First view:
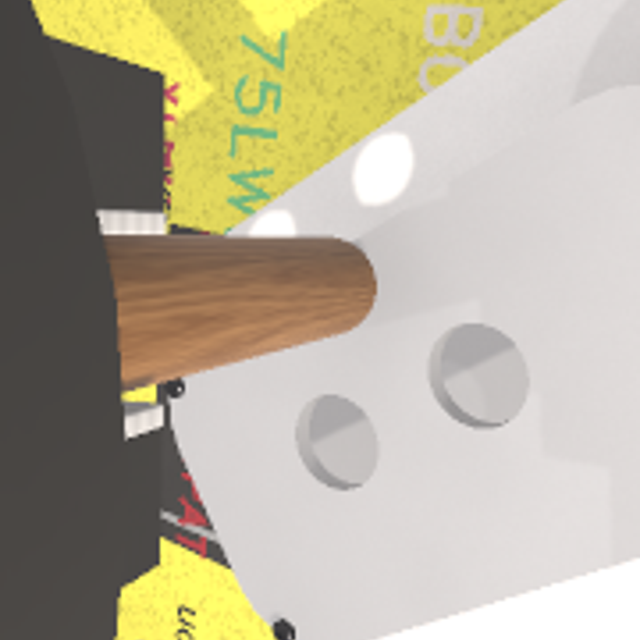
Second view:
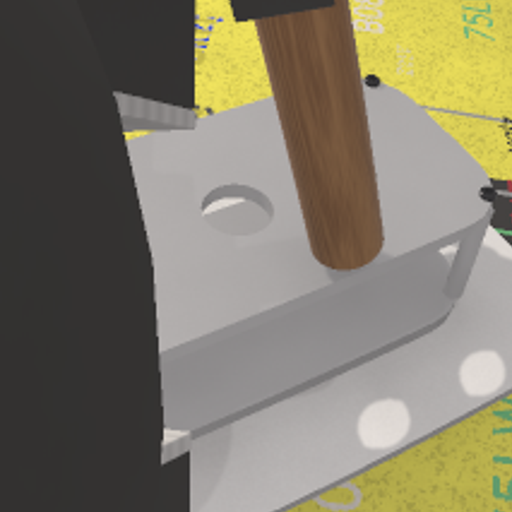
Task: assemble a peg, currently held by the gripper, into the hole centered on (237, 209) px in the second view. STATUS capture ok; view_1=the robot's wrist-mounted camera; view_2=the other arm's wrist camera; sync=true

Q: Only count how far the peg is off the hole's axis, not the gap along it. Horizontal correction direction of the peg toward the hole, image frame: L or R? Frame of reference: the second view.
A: L
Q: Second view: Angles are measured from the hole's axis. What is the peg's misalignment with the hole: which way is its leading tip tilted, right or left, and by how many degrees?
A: Right, 14.9 degrees
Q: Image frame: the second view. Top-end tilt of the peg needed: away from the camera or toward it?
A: The top end needs tilting 8.6° away from the camera.
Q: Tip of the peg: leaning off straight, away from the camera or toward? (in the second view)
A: Away
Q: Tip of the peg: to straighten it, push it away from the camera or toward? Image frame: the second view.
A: Toward
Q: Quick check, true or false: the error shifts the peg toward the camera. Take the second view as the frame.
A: True
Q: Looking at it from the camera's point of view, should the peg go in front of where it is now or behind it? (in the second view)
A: behind
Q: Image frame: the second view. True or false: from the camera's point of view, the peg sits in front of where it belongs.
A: True
